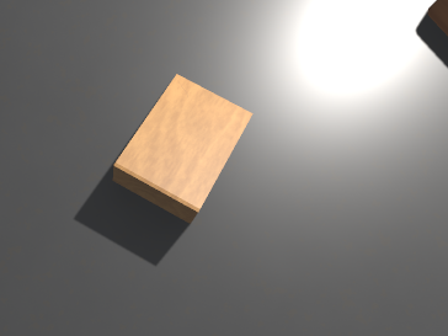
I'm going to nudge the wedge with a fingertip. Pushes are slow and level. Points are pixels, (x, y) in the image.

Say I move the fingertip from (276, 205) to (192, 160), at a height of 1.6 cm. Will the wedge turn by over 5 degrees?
No.

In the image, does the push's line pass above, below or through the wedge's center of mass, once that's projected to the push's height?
Through it
